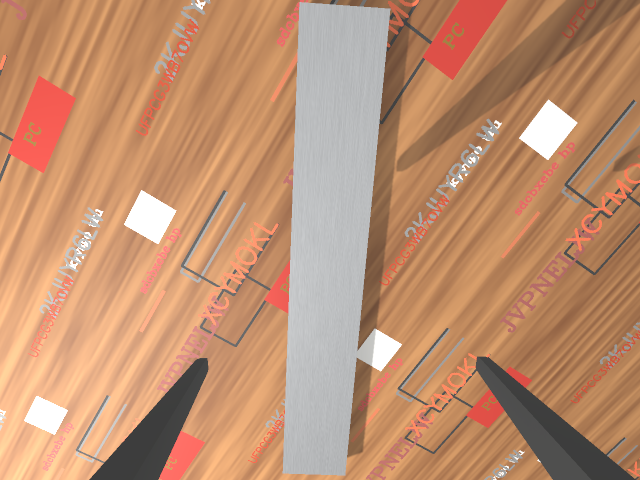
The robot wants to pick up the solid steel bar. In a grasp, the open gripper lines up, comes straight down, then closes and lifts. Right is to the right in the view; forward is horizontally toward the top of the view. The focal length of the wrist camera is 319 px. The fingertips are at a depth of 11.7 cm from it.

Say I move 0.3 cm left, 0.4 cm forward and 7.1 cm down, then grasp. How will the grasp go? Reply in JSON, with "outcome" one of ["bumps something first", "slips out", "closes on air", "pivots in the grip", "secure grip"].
{"outcome": "secure grip"}

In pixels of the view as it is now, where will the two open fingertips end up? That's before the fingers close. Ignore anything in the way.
(243, 281) and (413, 281)

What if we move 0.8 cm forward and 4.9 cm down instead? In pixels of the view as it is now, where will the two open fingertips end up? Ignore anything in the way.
(238, 290) and (431, 289)

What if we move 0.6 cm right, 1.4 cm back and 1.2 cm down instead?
(234, 375) and (471, 373)

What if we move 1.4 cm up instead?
(193, 391) and (497, 389)

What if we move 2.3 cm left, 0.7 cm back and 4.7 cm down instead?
(193, 319) and (385, 318)

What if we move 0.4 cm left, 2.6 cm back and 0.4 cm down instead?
(207, 415) and (454, 413)

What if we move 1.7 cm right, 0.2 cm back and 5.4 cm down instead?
(272, 303) and (457, 302)

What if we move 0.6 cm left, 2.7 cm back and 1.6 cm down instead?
(211, 396) and (438, 394)
